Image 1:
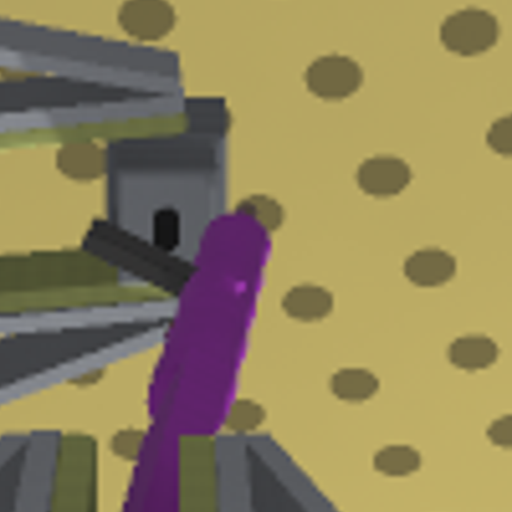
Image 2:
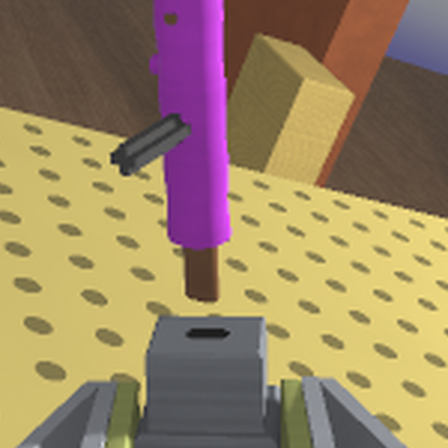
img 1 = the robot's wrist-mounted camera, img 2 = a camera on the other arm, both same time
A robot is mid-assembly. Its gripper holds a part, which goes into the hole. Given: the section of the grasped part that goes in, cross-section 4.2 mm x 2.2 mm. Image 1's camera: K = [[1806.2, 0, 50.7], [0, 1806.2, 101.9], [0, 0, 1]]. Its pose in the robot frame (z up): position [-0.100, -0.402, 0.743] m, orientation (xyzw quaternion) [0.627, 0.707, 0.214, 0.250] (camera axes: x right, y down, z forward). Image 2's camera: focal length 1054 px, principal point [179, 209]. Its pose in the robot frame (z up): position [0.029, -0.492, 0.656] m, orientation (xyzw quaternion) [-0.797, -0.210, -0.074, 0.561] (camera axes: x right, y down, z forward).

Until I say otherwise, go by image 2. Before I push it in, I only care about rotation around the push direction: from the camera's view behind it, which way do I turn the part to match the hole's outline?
Counterclockwise

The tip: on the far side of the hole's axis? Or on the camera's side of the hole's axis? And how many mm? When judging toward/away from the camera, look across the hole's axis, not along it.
Far side, 7.9 mm

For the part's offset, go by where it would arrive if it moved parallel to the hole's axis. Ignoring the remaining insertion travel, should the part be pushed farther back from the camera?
No.

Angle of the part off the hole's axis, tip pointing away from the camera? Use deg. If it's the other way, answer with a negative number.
7

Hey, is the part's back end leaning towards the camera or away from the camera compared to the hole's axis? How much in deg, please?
Towards, 7°

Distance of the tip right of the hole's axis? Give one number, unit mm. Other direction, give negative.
-0.4

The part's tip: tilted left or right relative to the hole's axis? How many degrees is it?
Right, 1°
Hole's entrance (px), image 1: [166, 229]
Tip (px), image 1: [243, 220]
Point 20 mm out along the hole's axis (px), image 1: [165, 299]
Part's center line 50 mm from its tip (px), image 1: [180, 430]
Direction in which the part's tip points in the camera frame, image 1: [0.20, -0.25, 0.95]
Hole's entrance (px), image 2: [207, 333]
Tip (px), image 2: [202, 296]
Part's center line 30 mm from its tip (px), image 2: [189, 43]
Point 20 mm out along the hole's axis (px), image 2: [201, 154]
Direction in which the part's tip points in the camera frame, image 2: [0.05, 0.90, 0.43]
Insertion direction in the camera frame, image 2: [0.04, 0.95, 0.31]
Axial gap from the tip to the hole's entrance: 1.0 mm
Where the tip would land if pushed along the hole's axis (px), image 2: [202, 305]
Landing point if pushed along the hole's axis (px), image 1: [242, 217]

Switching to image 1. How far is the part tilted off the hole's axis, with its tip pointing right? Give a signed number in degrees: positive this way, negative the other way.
8

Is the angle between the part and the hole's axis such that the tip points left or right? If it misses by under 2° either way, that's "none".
Right
